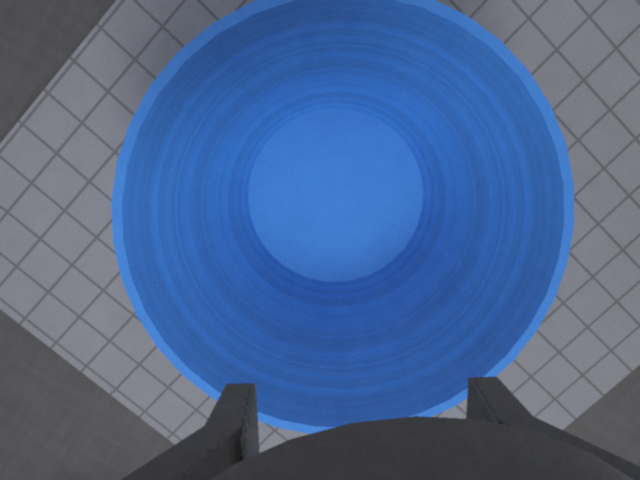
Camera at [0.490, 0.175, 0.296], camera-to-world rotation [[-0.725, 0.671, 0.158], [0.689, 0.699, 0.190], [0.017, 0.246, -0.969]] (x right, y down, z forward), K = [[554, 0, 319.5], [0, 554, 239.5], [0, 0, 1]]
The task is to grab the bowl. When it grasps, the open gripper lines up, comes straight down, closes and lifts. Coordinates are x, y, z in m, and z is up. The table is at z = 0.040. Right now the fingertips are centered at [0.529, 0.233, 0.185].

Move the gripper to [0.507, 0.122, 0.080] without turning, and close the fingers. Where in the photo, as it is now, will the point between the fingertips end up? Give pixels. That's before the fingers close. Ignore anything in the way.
[176, 22]

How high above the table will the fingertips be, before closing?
0.040 m

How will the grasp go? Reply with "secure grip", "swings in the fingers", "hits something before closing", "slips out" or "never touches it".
hits something before closing

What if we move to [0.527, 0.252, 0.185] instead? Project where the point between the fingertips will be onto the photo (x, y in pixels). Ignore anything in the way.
[426, 460]

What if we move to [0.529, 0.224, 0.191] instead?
[336, 405]

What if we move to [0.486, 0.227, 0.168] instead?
[470, 247]
